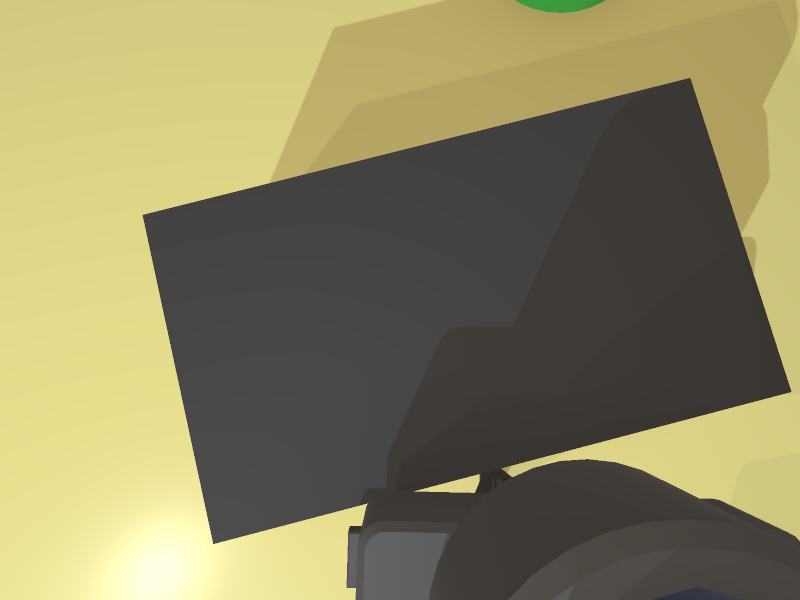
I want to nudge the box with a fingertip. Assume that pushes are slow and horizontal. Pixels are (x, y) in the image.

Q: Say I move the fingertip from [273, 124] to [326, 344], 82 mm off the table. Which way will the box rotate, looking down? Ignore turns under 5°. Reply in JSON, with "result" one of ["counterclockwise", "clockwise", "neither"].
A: {"result": "counterclockwise"}
